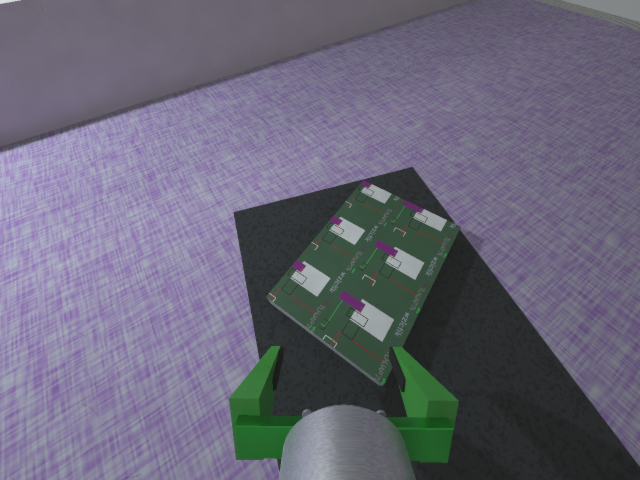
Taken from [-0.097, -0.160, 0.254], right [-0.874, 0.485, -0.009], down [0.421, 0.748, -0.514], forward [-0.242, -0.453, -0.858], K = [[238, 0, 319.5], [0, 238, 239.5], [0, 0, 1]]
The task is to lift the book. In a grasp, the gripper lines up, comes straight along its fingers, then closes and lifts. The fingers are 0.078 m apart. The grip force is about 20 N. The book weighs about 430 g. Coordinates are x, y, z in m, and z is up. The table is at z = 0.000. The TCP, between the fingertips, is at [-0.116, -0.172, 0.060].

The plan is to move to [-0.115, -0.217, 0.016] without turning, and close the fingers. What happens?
A finger hits the book on the way in.
